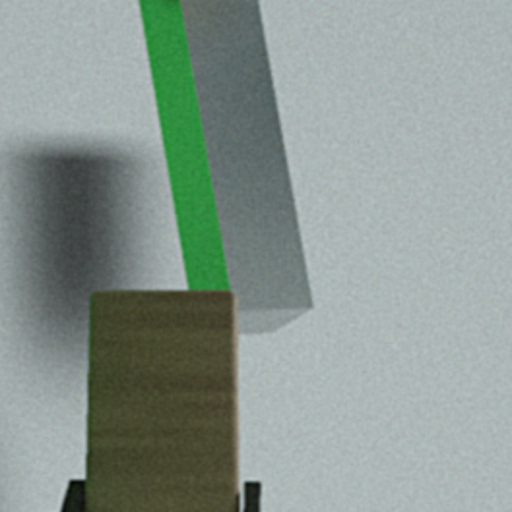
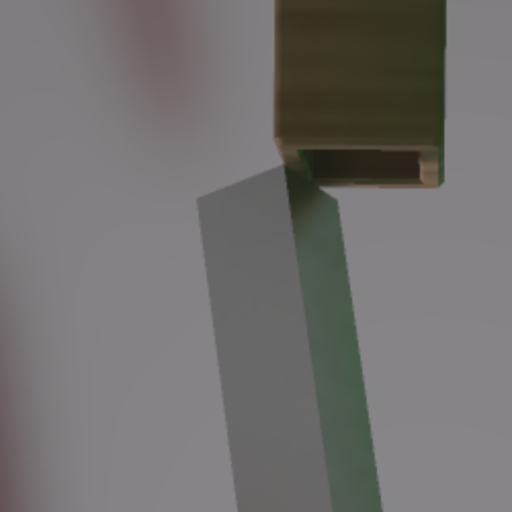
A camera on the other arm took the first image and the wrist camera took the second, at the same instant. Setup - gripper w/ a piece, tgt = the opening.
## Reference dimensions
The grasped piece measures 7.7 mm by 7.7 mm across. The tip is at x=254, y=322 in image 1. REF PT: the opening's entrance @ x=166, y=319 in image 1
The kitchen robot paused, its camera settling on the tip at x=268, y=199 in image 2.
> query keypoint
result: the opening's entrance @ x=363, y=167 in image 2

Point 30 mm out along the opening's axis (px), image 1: x=168, y=13
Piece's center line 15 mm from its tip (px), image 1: x=225, y=157
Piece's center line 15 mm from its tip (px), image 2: x=294, y=389
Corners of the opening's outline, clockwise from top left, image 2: x=301, y=150, x=418, y=151, x=420, y=183, x=313, y=182
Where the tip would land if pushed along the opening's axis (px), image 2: x=268, y=180
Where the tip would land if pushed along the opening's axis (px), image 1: x=254, y=337
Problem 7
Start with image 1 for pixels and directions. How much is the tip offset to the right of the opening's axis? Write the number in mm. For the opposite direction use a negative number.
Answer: 7.4
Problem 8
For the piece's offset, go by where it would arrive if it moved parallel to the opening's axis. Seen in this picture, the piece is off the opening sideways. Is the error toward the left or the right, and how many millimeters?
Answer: Toward the right, 7.4 mm
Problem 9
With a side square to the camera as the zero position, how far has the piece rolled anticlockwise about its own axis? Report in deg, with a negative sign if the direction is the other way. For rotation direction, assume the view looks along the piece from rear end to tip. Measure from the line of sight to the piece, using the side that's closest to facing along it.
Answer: 30
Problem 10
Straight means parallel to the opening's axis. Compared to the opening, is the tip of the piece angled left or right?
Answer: Right.
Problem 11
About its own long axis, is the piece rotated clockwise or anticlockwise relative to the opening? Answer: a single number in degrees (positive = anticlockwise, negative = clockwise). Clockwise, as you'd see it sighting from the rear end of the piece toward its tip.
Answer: 25
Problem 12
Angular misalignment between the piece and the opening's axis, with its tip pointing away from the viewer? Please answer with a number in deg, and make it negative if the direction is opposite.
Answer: 11
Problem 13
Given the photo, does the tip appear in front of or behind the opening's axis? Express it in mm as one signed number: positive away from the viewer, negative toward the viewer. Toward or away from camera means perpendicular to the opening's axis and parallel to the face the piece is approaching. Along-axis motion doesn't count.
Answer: 3.7
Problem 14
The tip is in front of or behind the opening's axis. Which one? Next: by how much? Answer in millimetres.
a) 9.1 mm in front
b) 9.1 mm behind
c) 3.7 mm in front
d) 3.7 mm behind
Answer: d
